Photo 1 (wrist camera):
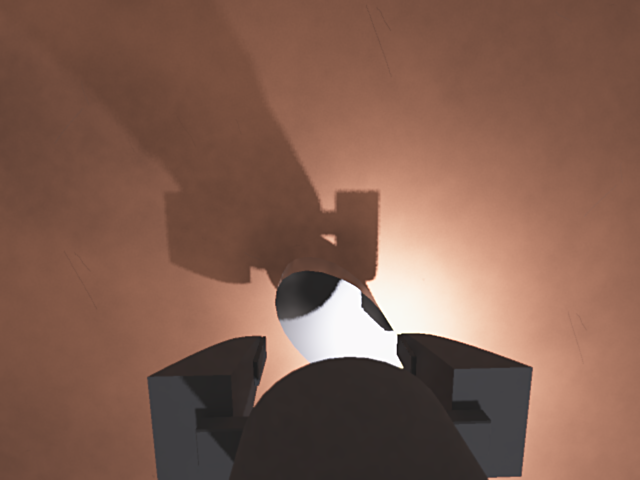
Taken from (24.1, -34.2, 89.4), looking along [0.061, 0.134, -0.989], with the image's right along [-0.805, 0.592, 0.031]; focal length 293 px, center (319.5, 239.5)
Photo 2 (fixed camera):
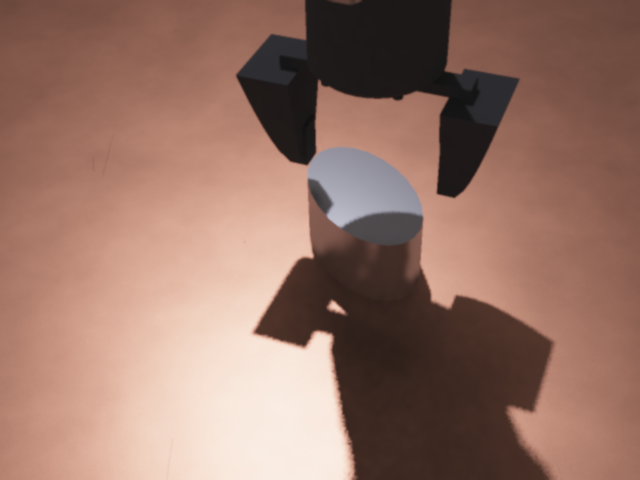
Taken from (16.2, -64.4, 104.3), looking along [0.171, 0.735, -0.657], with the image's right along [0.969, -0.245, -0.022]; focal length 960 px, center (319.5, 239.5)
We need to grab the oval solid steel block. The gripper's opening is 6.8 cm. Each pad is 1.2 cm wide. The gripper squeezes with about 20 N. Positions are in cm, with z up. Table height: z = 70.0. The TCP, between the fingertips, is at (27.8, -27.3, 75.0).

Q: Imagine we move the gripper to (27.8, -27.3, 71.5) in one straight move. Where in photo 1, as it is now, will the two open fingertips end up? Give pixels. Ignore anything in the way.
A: (274, 319) and (380, 317)

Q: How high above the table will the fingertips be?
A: 1.5 cm

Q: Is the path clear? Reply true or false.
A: false

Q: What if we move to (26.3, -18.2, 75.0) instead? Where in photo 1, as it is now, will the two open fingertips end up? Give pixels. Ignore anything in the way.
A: (387, 452) and (506, 448)

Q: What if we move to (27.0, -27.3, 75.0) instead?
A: (277, 338) and (407, 336)

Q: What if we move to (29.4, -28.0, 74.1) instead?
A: (238, 346) and (361, 343)

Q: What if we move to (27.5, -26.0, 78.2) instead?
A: (279, 406) and (440, 402)

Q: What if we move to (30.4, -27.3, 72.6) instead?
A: (238, 351) and (350, 349)

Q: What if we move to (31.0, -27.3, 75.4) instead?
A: (215, 386) and (347, 383)

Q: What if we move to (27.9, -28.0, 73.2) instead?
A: (262, 323) and (379, 321)
